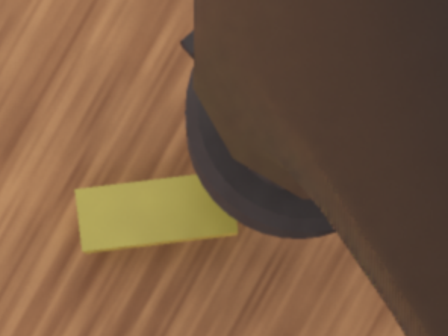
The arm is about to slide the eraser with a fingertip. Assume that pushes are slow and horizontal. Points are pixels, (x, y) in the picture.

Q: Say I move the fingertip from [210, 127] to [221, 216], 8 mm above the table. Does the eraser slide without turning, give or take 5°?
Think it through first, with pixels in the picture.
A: In the picture, it goes mostly down.
The center of mass is at [157, 212].
The push's line passes right of the center of mass.
Pushing down, right of the center of mass, turns it clockwise.
Answer: No.
